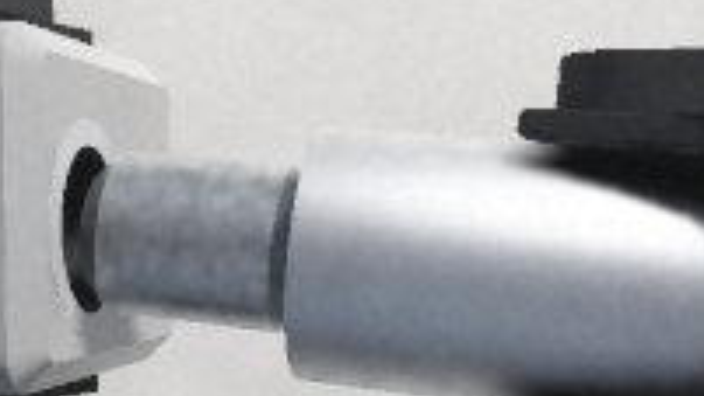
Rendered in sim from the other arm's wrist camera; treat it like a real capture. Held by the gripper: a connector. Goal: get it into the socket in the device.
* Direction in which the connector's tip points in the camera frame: [-0.94, -0.10, 0.34]
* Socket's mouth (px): x=90, y=229
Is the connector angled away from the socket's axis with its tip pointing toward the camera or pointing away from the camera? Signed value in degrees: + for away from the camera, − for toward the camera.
-1
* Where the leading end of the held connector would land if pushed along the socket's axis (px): x=90, y=229
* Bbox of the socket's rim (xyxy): [60, 145, 117, 312]
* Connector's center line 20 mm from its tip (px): x=411, y=263
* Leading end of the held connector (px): x=98, y=228
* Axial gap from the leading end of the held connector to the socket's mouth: 0.5 mm
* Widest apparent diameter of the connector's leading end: 112 px
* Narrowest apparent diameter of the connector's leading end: 36 px
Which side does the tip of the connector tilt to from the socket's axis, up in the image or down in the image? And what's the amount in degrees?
7° up
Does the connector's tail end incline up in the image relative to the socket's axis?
No
